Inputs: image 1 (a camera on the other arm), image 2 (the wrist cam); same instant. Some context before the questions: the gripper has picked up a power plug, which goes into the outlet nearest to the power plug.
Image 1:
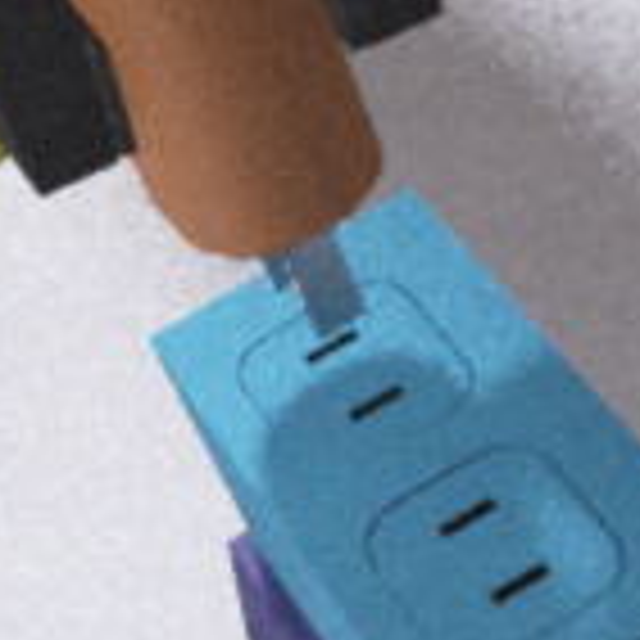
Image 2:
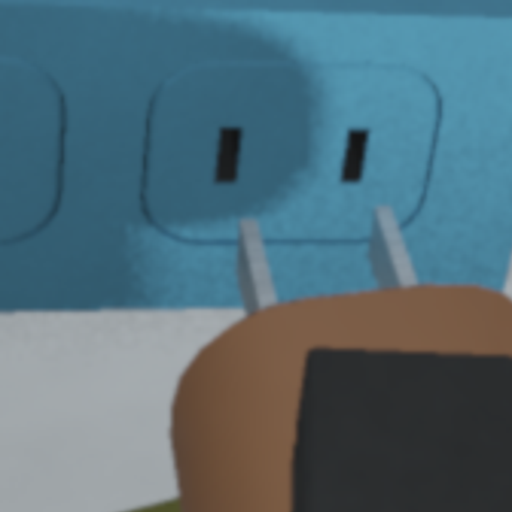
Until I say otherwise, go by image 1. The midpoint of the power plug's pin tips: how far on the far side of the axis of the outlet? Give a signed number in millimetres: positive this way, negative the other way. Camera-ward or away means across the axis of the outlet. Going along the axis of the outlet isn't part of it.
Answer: 1
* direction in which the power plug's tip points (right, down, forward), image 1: [0.28, 0.72, 0.63]
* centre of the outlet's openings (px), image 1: (353, 374)
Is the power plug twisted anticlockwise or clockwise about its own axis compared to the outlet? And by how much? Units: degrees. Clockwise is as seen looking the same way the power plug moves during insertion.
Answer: 1.8° anticlockwise
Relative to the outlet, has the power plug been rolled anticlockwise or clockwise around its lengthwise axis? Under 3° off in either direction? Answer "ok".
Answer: ok
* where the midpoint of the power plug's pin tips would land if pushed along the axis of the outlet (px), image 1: (351, 370)
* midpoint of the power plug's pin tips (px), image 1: (320, 302)
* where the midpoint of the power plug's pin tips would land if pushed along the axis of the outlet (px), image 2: (300, 156)
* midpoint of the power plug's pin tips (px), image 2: (312, 234)
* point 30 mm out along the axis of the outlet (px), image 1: (268, 188)
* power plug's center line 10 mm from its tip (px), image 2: (335, 314)
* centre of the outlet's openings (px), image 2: (292, 156)
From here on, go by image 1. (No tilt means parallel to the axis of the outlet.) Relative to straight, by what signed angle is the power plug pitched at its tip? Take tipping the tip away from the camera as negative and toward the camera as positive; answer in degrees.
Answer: +6.1°
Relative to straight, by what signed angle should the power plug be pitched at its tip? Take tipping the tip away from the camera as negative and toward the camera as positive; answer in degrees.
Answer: -6.1°
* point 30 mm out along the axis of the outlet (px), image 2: (325, 388)
